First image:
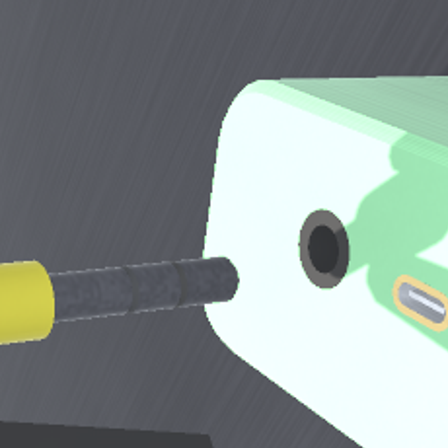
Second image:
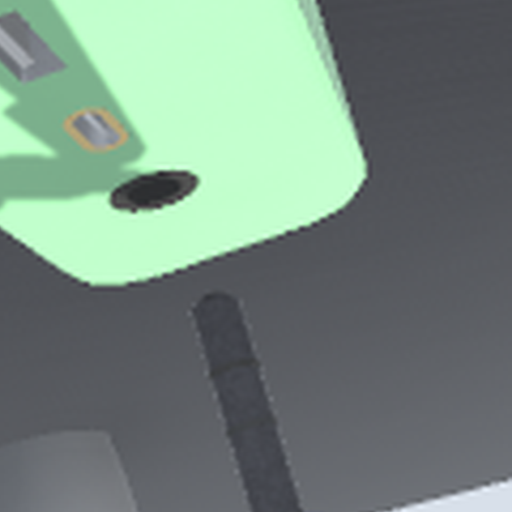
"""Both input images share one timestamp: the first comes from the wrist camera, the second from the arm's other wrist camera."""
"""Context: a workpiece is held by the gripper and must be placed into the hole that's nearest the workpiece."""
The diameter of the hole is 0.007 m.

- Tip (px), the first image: (229, 278)
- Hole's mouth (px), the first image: (323, 249)
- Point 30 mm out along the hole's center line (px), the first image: (139, 264)
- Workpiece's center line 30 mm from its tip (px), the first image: (36, 299)
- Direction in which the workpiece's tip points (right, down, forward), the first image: [0.91, -0.09, 0.39]
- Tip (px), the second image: (213, 299)
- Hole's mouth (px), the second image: (154, 191)
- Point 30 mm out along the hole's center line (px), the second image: (221, 421)
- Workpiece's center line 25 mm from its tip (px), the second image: (270, 491)
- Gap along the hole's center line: 15.1 mm
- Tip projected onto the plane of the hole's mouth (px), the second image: (179, 183)
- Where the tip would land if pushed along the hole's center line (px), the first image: (319, 270)
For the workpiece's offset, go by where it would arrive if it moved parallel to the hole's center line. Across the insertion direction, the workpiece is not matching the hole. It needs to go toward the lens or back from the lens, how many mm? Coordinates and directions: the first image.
Toward the lens, 1.4 mm.
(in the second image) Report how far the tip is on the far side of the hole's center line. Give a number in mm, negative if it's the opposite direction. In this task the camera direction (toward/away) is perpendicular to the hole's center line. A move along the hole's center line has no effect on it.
-0.5
